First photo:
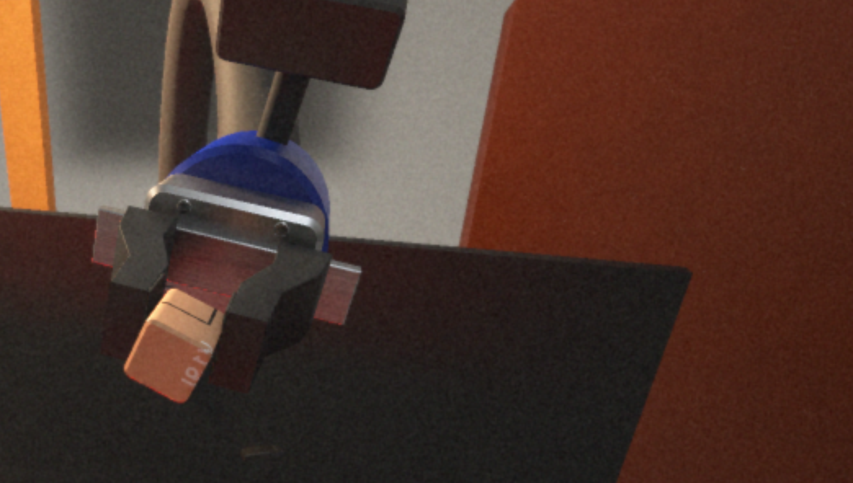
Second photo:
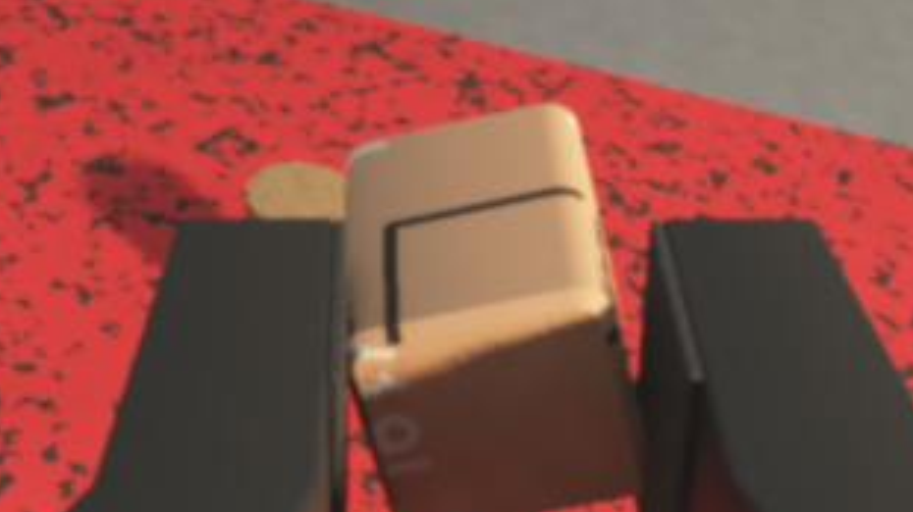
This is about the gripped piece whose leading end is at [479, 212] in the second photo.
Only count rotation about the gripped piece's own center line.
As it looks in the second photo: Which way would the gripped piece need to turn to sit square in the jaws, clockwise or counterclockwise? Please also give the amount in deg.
clockwise, 14 degrees
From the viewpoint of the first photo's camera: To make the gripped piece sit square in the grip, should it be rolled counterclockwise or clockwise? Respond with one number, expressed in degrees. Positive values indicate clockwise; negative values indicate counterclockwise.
-14
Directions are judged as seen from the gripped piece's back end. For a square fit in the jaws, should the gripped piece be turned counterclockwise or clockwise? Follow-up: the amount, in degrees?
clockwise, 14 degrees
